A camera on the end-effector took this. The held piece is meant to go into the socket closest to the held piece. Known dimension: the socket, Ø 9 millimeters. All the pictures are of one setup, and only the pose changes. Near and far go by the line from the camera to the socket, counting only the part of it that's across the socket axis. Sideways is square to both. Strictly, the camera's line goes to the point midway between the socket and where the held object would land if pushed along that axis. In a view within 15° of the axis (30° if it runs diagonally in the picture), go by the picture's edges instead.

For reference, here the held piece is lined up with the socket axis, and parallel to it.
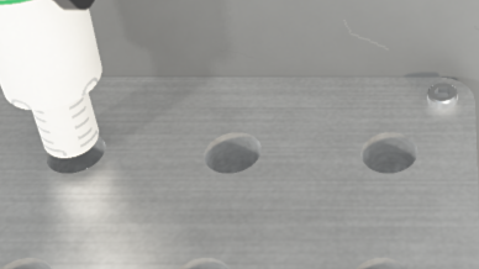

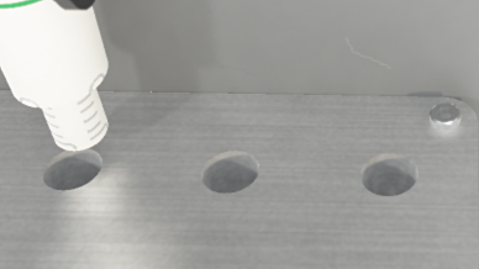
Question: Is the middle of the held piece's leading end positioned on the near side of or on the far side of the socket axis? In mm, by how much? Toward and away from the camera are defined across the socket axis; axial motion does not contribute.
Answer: far side, 4 mm
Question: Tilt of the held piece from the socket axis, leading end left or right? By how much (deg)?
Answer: right, 3 degrees
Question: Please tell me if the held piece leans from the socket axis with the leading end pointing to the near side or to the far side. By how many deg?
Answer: far side, 3 degrees

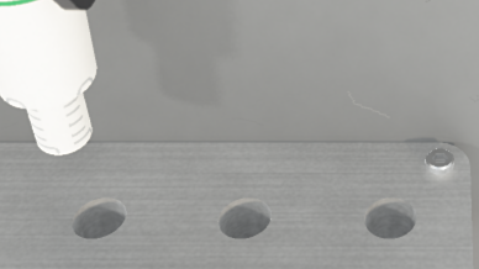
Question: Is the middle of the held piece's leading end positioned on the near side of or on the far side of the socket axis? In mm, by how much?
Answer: near side, 1 mm
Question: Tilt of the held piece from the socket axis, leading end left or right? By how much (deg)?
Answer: left, 1 degree
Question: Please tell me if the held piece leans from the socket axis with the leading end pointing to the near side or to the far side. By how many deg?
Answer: far side, 2 degrees

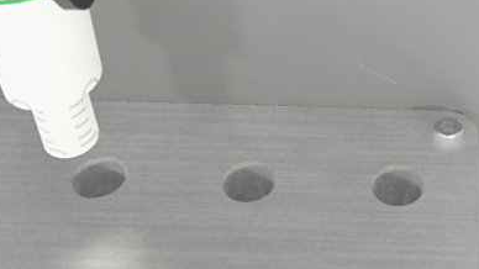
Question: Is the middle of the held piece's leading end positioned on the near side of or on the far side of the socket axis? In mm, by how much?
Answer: near side, 2 mm
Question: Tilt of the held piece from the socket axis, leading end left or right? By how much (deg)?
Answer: right, 2 degrees
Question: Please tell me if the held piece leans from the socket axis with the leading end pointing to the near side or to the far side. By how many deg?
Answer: near side, 2 degrees

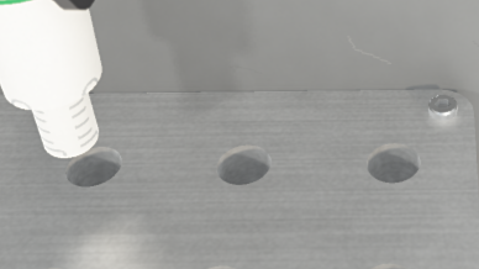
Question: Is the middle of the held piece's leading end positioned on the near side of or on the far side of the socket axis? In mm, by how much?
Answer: near side, 3 mm
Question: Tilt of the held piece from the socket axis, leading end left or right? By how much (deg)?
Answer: 0 degrees
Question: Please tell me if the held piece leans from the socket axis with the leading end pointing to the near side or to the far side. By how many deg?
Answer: 0 degrees

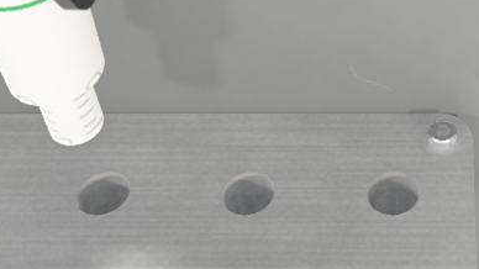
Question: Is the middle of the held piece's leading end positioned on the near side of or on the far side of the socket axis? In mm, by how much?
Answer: 0 mm
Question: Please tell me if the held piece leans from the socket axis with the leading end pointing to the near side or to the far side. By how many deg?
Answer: far side, 1 degree

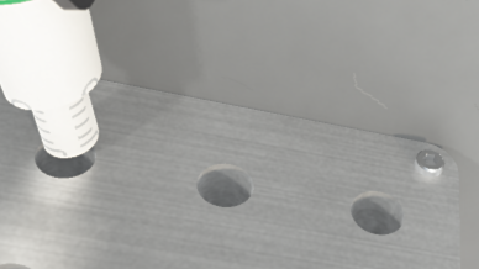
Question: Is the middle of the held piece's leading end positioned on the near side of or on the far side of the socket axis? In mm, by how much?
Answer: far side, 2 mm
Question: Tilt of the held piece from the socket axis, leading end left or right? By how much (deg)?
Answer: right, 15 degrees

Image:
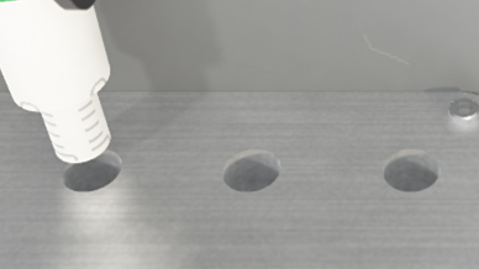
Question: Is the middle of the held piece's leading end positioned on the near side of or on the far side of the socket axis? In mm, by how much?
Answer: far side, 3 mm
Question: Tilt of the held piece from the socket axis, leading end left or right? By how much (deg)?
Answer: right, 2 degrees
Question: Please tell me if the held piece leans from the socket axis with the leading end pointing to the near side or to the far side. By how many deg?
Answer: near side, 4 degrees
